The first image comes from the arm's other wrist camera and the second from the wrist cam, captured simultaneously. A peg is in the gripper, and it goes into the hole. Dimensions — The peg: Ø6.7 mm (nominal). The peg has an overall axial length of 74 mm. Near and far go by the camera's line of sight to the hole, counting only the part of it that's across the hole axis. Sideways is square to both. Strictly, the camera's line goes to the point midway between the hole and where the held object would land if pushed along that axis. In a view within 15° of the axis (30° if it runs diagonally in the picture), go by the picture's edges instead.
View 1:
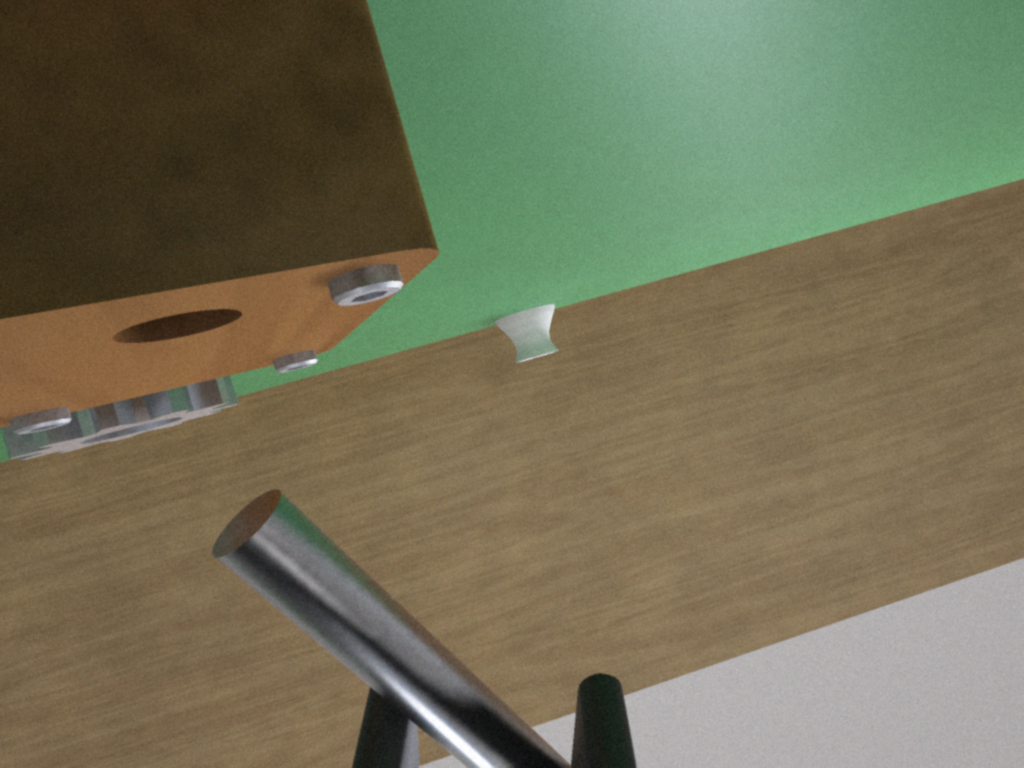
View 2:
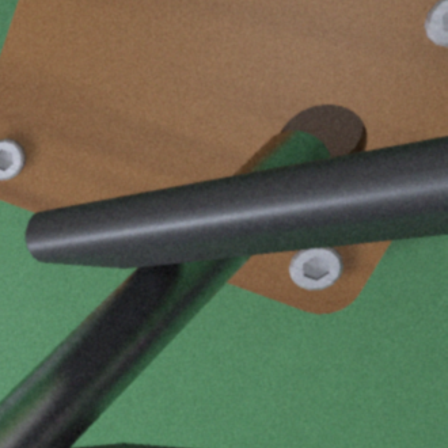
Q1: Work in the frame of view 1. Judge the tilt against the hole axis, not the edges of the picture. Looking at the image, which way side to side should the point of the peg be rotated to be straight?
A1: Right
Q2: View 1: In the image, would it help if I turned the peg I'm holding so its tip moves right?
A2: Yes
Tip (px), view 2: (295, 160)
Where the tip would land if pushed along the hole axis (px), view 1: (190, 329)
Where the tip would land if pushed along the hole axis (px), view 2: (299, 144)
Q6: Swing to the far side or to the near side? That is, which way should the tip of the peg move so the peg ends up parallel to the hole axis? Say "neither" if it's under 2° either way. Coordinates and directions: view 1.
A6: Far side
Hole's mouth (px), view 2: (320, 144)
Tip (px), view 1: (246, 522)
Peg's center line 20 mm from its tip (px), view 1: (405, 662)
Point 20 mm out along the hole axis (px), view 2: (318, 166)
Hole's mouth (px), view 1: (180, 326)
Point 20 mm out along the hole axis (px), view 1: (256, 583)
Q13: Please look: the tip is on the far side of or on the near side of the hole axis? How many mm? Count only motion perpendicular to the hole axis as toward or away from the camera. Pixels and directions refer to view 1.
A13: 2.0 mm to the far side
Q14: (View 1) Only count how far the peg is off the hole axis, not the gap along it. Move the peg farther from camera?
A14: No
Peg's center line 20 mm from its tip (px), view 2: (190, 266)
